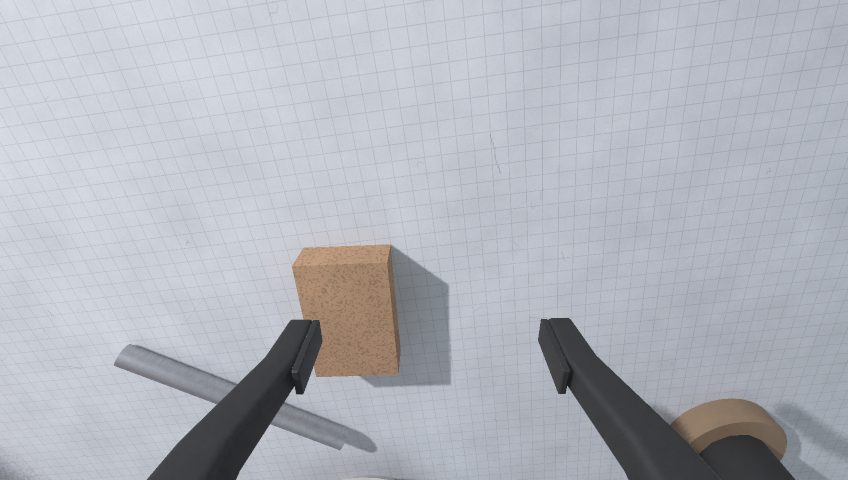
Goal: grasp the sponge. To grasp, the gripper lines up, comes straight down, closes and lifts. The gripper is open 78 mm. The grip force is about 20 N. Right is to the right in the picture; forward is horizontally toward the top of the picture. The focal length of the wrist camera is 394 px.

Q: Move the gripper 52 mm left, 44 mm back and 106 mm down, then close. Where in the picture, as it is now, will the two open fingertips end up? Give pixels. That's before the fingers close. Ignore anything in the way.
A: (288, 281) and (407, 280)

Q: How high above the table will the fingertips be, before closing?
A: 18 mm

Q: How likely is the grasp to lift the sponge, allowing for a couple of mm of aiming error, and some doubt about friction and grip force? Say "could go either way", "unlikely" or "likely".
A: likely
